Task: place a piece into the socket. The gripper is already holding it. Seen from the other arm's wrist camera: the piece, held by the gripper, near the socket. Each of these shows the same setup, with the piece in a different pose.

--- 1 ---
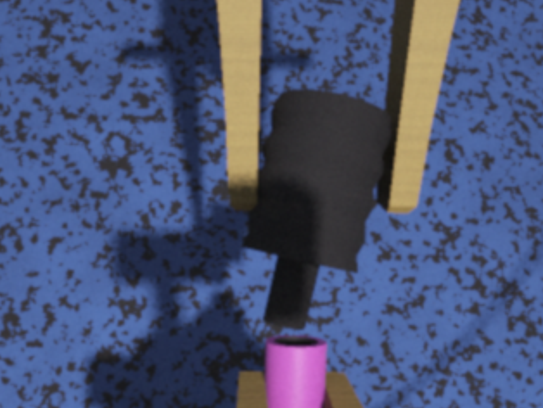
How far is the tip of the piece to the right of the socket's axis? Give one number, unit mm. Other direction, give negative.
-3
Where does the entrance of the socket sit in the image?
(296, 341)
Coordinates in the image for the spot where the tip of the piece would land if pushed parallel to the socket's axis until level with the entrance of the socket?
(283, 341)

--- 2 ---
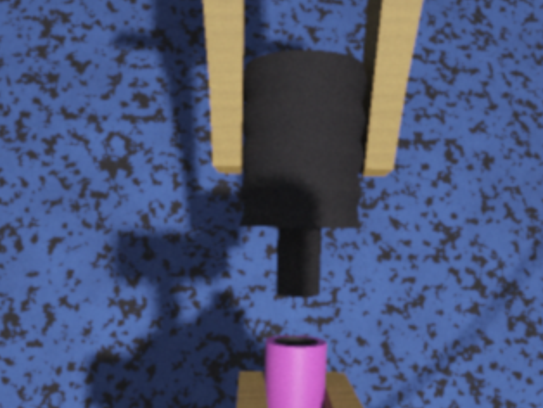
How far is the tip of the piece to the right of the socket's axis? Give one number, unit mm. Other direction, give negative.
0
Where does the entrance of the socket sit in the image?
(296, 341)
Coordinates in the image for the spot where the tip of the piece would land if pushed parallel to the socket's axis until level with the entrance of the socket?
(296, 341)

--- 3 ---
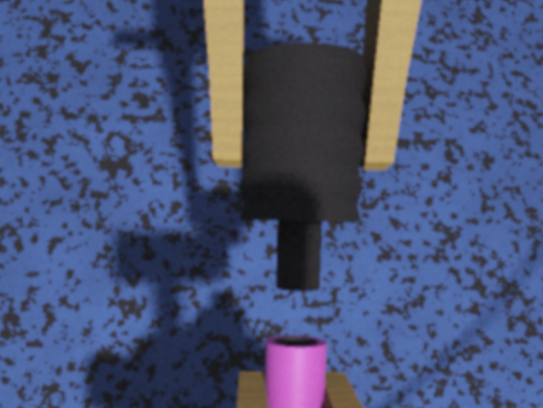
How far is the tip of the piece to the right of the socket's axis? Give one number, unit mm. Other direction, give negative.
0
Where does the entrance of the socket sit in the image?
(296, 341)
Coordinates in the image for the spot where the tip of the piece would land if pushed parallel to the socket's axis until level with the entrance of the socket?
(296, 341)

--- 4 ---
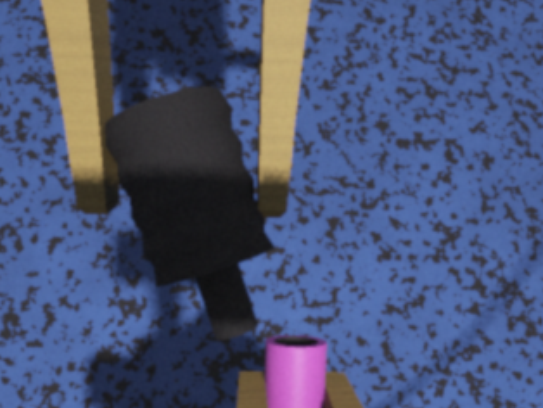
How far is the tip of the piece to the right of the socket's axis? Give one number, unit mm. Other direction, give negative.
-12
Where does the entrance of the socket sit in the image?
(296, 341)
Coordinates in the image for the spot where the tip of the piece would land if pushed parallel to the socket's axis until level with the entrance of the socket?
(236, 345)

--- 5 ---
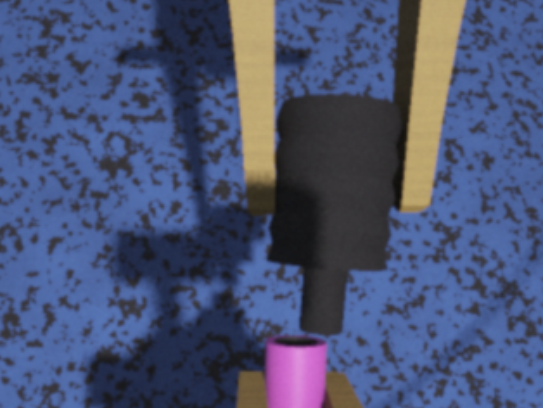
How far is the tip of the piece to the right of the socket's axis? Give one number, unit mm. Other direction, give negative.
5
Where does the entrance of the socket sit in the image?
(296, 341)
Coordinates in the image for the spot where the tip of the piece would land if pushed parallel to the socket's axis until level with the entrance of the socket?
(319, 342)

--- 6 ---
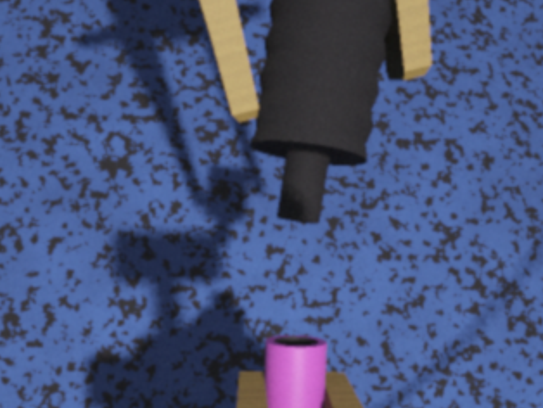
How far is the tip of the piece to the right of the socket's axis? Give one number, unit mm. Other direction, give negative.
0
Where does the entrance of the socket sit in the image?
(296, 341)
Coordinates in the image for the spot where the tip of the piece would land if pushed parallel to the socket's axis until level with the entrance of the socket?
(294, 337)

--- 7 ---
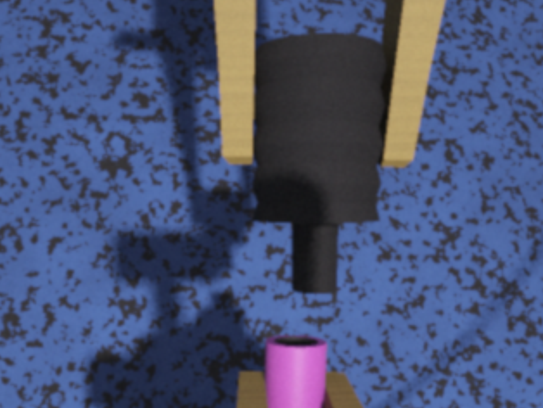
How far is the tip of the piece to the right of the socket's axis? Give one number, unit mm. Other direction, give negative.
3
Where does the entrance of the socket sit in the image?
(296, 341)
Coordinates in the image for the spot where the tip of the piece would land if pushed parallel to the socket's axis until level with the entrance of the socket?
(312, 345)

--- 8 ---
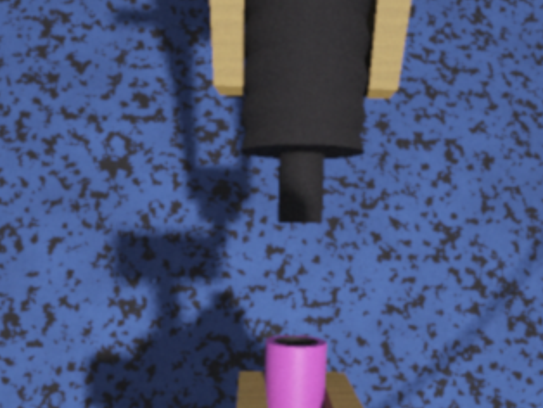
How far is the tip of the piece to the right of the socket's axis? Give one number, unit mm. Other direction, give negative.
0
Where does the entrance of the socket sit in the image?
(296, 341)
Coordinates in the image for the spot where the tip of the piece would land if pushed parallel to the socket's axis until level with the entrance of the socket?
(296, 341)
